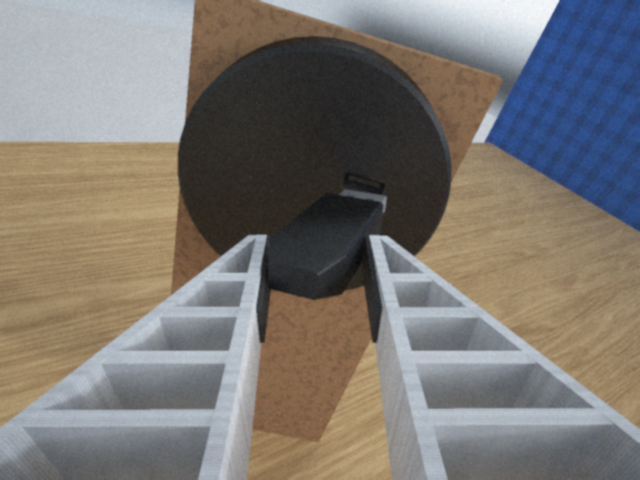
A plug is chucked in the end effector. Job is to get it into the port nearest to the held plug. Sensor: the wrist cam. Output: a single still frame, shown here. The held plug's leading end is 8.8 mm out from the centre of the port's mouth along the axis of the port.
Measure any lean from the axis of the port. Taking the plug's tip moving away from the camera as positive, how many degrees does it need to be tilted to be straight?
-13°
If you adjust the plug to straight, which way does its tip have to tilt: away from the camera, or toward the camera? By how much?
Toward the camera, 13 degrees
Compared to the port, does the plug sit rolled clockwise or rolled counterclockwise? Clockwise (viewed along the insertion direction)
Counterclockwise
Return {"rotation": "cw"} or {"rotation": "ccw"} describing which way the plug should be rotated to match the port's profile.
{"rotation": "cw"}
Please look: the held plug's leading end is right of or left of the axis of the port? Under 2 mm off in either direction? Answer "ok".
ok
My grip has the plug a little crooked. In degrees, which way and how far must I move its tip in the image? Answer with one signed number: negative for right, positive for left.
16°
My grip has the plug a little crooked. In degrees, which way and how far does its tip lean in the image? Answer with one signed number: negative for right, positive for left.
-16°
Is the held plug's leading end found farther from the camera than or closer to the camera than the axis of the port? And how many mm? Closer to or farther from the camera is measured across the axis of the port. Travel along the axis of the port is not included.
Farther, 0.1 mm
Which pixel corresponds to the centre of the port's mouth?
[363, 185]
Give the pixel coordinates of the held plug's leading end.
[364, 200]
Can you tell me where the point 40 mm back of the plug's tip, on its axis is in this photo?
[312, 258]
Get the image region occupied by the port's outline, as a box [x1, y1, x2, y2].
[341, 172, 386, 197]
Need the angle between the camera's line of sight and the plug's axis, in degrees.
22°
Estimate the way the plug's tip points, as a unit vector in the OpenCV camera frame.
[0.35, -0.37, 0.86]
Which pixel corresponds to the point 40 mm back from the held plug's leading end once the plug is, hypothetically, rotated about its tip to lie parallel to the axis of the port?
[371, 299]
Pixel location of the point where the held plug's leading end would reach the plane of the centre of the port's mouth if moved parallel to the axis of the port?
[363, 185]
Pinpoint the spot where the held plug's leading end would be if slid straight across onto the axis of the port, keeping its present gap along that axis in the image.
[364, 199]
